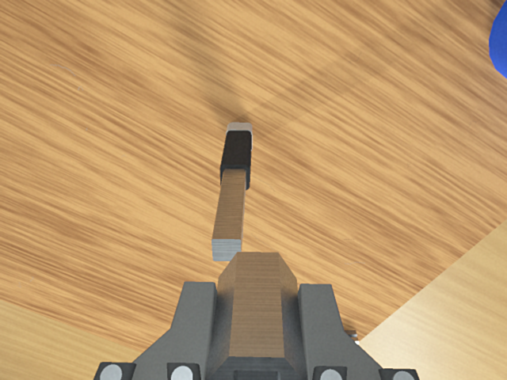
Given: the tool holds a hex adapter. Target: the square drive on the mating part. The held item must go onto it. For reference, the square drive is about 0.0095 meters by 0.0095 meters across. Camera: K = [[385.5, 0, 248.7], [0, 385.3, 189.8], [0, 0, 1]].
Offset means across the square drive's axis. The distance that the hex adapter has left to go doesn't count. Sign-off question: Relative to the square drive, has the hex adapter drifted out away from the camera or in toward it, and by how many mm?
In toward the camera, 7 mm
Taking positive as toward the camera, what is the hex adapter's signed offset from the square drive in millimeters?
+7 mm
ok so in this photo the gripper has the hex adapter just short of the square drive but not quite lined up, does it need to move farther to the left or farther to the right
farther to the left
